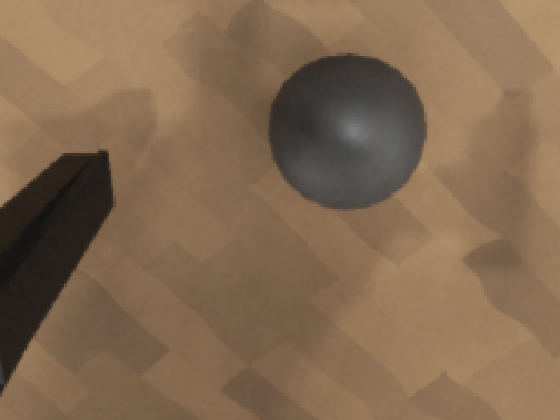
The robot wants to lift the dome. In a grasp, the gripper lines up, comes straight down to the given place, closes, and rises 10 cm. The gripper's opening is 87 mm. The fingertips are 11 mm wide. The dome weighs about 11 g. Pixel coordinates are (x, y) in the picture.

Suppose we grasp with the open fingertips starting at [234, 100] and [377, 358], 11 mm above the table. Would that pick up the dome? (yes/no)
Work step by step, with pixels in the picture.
Way in: clear.
The fingers overlap it by 5 mm from their tips.
They only catch its edge, so the first finger pushes it aside.
Answer: no
